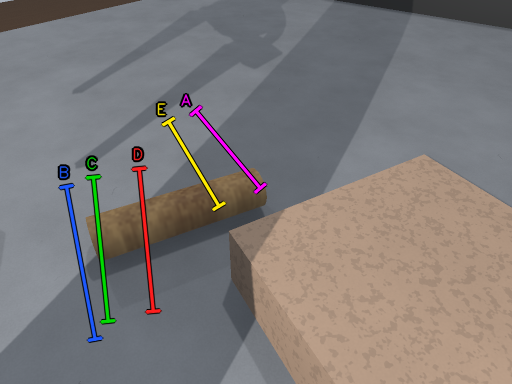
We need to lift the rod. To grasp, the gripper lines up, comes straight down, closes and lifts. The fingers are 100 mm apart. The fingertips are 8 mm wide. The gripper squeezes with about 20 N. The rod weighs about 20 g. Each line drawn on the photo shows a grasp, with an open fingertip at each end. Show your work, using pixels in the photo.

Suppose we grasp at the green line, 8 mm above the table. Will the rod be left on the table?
Open fingertips: [93, 177] and [108, 321]
Way in: clear.
The fingers overlap it by 14 mm from their tips.
Width at the pads: 22 mm
Once gripped, the pads press on it head-on.
Weight: about 20 g
Center of mass: [182, 211], 42 mm horizontally from the middle of where it's gripped
The pads can hold that.
Answer: No
